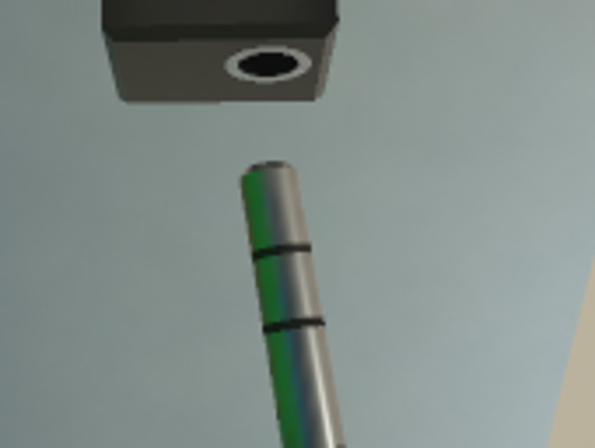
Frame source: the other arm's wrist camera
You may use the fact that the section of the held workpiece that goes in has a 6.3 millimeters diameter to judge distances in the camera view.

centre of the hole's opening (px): [268, 64]
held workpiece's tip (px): [266, 166]
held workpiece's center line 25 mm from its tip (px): [307, 407]
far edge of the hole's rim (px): [268, 76]
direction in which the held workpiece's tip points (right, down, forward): [-0.14, -0.94, 0.32]
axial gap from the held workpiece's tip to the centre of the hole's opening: 10 mm
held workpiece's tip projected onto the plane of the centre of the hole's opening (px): [263, 77]
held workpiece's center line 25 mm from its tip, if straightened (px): [275, 408]

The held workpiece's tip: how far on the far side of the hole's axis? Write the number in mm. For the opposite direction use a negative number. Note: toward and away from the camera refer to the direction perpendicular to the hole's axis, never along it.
4

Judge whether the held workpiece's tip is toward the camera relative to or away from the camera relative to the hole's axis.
away

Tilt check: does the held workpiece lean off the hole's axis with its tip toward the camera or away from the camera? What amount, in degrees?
toward, 5.6°

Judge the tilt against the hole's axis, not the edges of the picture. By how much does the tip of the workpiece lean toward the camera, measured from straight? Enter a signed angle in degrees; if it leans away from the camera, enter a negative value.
5.6°

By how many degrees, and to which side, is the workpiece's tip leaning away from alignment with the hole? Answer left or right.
7.3 degrees, left

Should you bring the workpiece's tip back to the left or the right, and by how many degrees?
The right, 7.3°
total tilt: 9.2°
